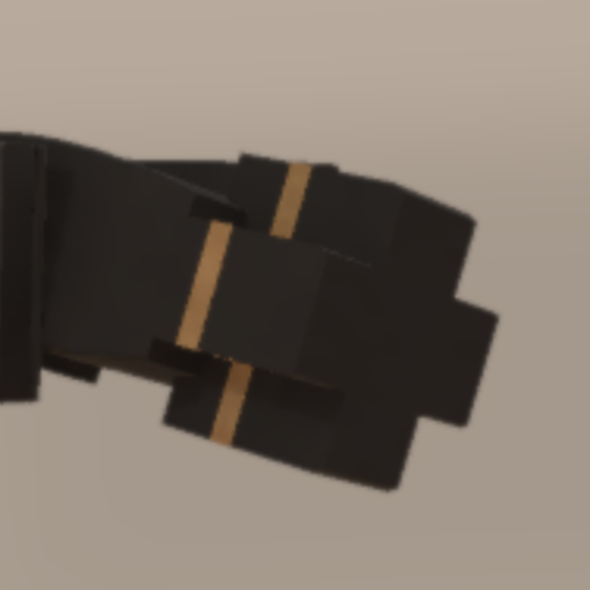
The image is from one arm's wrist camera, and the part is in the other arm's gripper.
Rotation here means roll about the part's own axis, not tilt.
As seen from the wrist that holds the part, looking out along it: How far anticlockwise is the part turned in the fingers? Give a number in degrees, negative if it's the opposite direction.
+13
